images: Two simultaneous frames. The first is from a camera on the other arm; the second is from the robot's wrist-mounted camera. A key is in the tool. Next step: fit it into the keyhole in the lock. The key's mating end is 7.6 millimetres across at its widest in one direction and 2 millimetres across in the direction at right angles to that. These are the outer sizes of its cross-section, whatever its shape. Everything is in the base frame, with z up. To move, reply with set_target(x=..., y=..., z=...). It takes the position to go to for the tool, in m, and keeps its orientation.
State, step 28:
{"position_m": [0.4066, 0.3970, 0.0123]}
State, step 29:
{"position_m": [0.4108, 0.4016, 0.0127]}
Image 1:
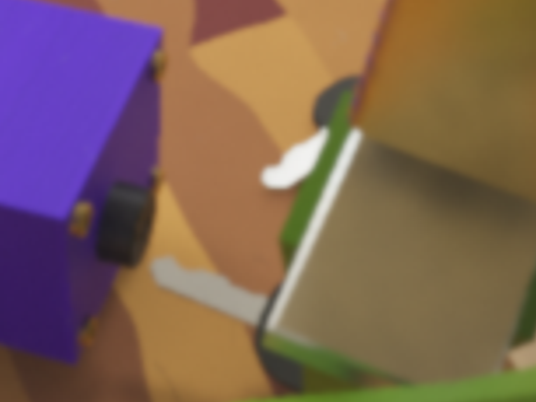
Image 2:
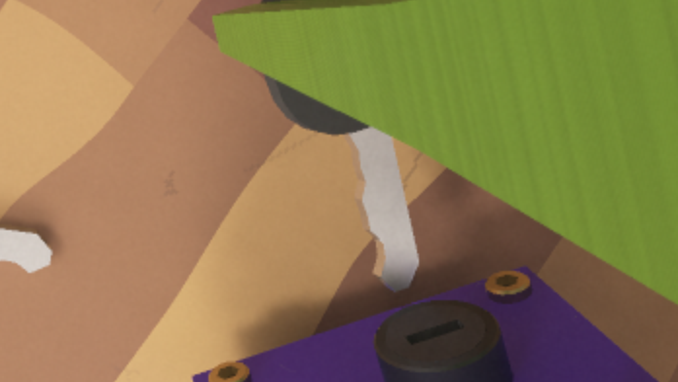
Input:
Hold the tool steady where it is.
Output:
set_target(x=0.4108, y=0.4016, z=0.0127)
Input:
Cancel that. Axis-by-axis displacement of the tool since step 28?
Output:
[0.0042, 0.0046, 0.0004]
